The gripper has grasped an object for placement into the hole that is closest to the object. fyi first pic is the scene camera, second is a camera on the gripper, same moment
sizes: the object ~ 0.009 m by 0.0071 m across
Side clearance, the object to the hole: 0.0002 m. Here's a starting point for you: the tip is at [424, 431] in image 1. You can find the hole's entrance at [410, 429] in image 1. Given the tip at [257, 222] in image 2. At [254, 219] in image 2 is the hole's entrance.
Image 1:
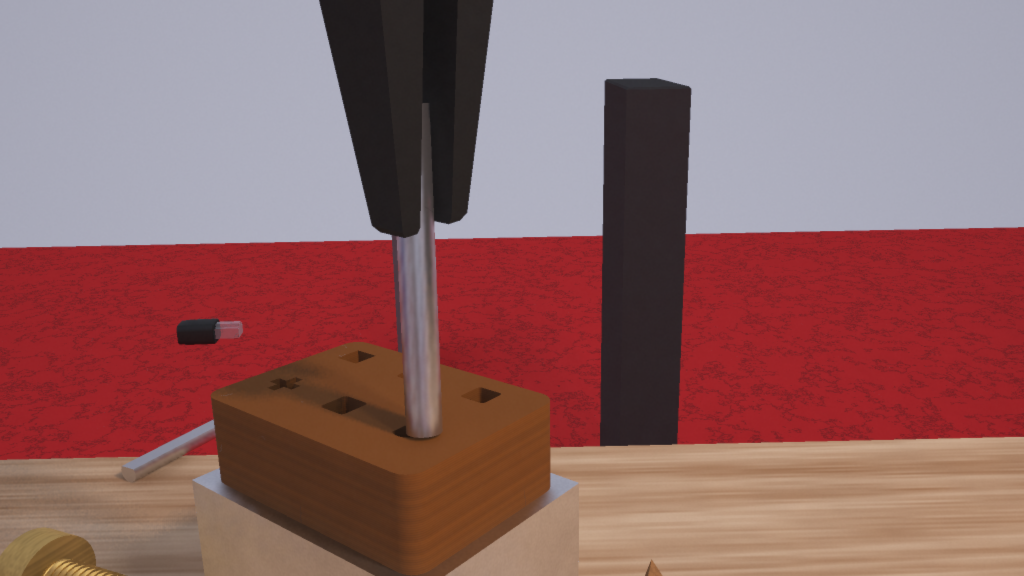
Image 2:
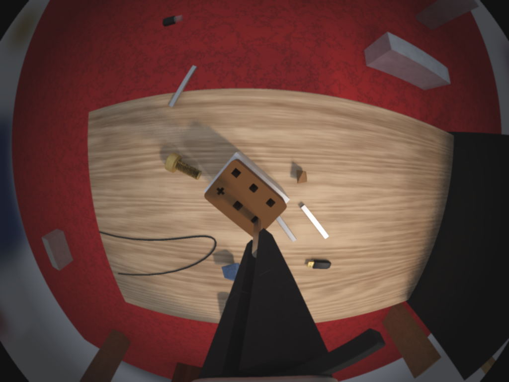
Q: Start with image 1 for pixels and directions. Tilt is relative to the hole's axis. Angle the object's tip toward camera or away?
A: away
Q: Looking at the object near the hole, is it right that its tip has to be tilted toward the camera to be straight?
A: No
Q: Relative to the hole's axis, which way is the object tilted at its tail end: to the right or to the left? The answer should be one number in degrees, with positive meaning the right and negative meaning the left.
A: 0
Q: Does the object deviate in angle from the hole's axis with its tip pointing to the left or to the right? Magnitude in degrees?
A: 0 degrees
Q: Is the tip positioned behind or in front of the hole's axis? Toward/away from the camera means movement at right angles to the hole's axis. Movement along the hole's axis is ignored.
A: In front
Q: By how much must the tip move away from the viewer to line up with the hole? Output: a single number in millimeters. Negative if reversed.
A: 3.2
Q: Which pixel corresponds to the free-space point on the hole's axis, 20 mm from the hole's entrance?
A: [406, 353]
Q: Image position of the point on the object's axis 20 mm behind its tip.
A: [420, 352]
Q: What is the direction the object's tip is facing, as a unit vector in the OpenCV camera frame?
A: [0.03, 0.98, 0.17]
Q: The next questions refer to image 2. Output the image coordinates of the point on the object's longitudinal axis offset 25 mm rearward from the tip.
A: [257, 229]
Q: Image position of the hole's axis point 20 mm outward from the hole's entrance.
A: [254, 226]
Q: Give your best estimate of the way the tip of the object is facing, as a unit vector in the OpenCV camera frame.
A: [0.01, -0.12, 0.99]
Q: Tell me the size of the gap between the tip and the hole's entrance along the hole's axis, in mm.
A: 0.6
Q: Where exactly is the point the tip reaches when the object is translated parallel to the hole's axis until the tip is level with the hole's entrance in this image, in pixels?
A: [257, 222]
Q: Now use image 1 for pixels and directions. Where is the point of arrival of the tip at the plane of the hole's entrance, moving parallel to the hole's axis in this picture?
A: [424, 433]
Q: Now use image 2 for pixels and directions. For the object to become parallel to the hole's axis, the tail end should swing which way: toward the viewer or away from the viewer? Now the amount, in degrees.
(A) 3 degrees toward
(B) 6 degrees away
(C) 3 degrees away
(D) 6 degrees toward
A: B
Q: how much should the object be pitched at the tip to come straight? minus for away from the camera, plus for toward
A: +6°
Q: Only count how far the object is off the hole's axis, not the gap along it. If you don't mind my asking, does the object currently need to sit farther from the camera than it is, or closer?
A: closer
